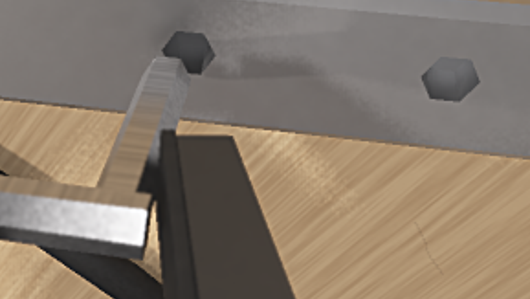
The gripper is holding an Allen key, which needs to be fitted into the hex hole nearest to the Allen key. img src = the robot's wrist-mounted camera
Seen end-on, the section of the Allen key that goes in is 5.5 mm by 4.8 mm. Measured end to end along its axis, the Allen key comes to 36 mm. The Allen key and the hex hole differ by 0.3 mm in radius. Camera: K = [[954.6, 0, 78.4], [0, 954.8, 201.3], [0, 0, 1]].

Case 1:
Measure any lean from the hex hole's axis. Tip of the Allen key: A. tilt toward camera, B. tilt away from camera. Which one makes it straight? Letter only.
A

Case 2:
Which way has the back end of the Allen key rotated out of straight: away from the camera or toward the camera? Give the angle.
Toward the camera, 9°

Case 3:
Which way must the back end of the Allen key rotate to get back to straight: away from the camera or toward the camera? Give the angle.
Away from the camera, 9°

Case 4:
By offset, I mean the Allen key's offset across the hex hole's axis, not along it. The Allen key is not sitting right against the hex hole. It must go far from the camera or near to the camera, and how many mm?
Near to the camera, by 1.2 mm.

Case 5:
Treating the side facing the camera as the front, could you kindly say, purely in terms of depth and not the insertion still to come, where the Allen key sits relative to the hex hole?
Behind it

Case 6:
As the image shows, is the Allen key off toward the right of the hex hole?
No

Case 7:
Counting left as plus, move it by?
-1.7 mm
